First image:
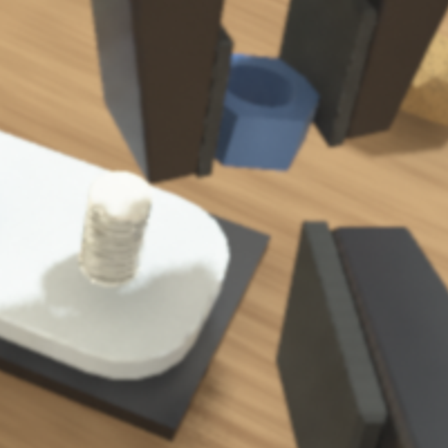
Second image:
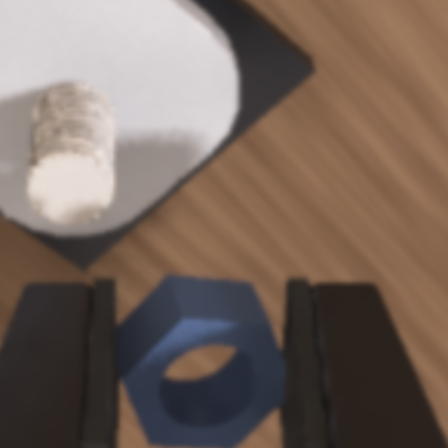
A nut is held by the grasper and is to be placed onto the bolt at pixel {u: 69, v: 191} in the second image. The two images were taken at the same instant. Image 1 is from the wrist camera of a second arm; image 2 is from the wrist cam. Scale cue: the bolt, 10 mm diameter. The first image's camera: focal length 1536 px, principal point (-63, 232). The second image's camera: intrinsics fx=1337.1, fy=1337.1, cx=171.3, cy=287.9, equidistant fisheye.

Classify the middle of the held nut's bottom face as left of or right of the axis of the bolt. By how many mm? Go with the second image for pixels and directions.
right, 13.2 mm
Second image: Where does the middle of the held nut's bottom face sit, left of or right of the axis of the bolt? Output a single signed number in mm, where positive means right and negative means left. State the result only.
13.2
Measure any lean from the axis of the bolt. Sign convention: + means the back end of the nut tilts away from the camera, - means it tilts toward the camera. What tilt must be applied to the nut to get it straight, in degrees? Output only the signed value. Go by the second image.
+7.3
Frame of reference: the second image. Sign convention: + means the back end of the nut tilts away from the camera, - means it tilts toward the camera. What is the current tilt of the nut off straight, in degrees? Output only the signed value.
-7.3
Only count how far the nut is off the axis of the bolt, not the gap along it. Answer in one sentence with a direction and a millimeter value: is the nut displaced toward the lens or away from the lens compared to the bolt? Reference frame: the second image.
It is displaced 8.0 mm away from the lens.
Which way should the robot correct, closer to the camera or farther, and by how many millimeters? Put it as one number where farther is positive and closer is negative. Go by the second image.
-8.0 mm
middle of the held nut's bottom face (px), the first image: (241, 136)
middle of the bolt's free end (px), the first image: (120, 193)
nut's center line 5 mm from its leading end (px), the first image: (251, 106)
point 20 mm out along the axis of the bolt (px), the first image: (136, 94)
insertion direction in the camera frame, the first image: [-0.02, 0.67, 0.74]
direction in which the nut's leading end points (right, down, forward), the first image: [-0.14, 0.78, 0.61]
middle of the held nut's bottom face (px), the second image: (191, 340)
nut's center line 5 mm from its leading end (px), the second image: (201, 367)
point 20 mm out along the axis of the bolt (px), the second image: (63, 308)
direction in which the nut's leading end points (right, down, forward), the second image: [-0.20, -0.53, 0.82]
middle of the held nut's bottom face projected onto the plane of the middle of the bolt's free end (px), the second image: (186, 246)
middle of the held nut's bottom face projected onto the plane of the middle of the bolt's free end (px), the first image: (223, 214)
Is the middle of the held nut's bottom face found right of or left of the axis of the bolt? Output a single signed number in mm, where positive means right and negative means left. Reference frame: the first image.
15.4
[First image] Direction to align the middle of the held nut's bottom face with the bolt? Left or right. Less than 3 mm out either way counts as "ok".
left
